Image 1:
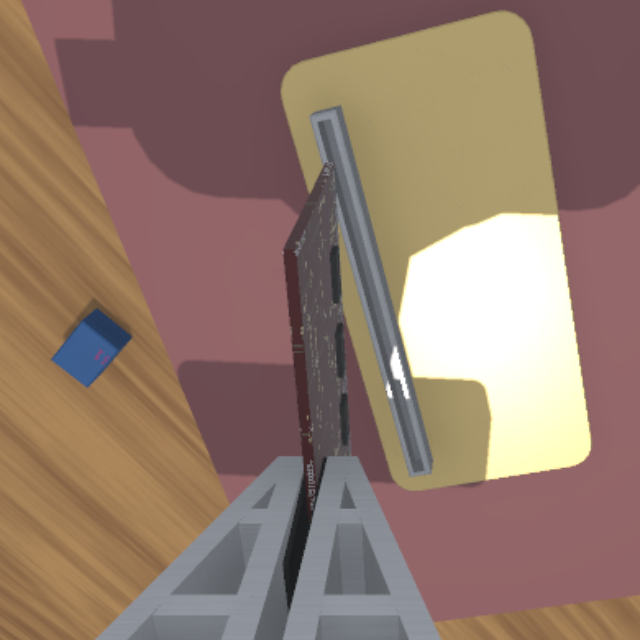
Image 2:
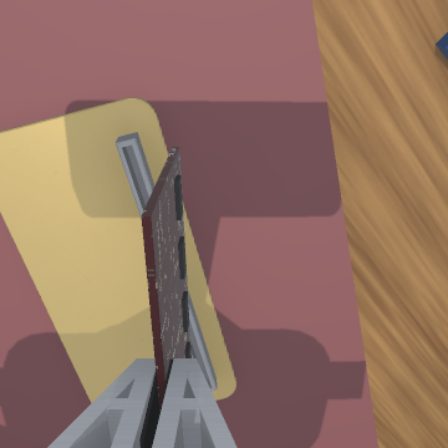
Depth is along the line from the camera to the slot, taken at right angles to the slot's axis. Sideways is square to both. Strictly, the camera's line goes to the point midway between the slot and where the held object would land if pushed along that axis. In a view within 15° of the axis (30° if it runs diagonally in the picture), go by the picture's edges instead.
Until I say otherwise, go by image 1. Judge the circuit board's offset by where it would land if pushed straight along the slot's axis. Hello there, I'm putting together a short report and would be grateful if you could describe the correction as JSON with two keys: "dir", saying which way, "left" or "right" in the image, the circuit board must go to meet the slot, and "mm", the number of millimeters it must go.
{"dir": "right", "mm": 2.7}
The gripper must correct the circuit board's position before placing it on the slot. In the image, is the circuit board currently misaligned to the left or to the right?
To the left
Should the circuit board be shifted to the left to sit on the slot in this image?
No
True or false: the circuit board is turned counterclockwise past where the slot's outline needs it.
False
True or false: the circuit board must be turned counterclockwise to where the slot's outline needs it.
True
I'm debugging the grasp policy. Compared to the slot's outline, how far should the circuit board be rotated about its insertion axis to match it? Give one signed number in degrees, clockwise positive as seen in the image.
-13°
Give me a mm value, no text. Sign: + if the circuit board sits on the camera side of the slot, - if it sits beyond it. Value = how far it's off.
-5.6
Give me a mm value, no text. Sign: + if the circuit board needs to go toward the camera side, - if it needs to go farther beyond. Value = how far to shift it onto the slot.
5.6
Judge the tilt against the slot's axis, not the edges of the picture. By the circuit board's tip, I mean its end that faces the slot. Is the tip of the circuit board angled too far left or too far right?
Too far left
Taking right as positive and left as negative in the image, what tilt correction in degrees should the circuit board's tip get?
4°
